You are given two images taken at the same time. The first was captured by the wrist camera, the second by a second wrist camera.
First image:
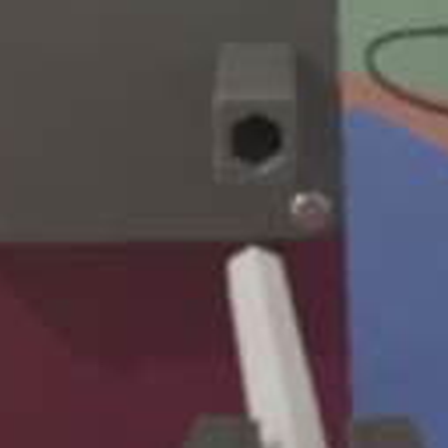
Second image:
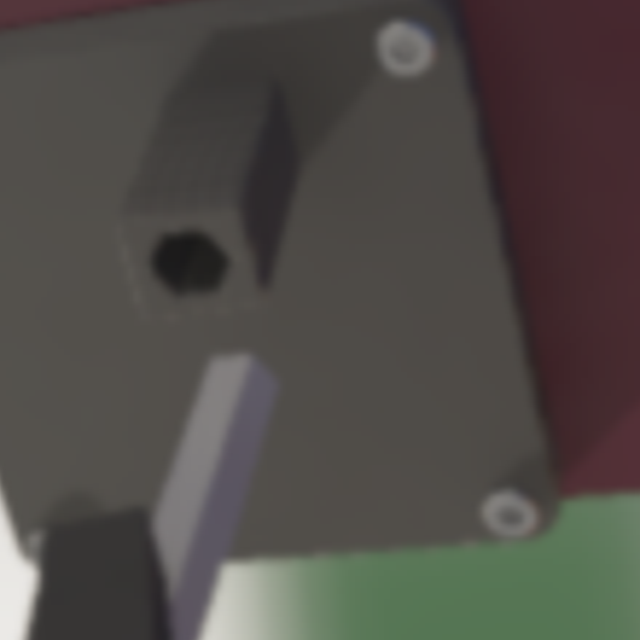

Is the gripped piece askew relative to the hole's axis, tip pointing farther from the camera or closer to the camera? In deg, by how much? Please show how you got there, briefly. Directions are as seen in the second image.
Tip at (239, 387)
30 mm back along its center line: (182, 562)
If it were straight, that would be at (183, 597)
The difference has a component of 31.3 px closer to the camera
At about 9.92 px/mm, that's 31.3 / 9.92 = 3.2 mm
Its rear end leans asin(3.2 / 30) = 6° that way, so its tip points farther from the camera
Answer: Farther, 6 deg

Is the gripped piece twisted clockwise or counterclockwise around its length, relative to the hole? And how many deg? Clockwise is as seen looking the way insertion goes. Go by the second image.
0 deg

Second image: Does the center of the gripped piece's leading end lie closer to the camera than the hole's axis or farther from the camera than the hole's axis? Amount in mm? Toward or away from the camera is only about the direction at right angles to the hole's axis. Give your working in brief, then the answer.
The second image: tip at (239, 387), hole at (190, 264)
The first image: tip at (254, 274), hole at (256, 142)
Let g be the gap along the axis, d the offset away from the second image's camera, and s the offset to the right in the second image
s ≈ 7.7 mm
In the second image it looks 9.1 mm out along the axis: 0.53 g + 0.85 d - 0.03 s = 9.1
In the first image it looks 0.5 mm across the axis (right is positive): -0.92 d - 0.39 s = 0.5
Solving: g = 23.7 mm, d = -3.8 mm
Answer: Closer, 3.8 mm

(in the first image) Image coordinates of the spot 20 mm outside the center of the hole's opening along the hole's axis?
(254, 196)

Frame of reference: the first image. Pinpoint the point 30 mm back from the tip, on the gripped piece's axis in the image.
(281, 404)

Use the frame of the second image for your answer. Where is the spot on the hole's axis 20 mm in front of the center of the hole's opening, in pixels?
(154, 374)

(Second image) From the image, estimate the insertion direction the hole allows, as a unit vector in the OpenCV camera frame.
[0.24, -0.45, 0.86]

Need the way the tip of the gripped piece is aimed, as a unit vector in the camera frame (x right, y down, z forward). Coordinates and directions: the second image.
[0.24, -0.35, 0.90]

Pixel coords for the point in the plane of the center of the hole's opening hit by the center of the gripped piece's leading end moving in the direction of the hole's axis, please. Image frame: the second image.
(274, 255)

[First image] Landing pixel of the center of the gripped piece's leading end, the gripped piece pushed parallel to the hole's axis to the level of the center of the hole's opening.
(257, 201)

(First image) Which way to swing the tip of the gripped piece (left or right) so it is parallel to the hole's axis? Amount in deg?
Right, 6 deg

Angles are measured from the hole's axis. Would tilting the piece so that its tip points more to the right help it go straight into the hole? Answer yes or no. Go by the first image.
yes
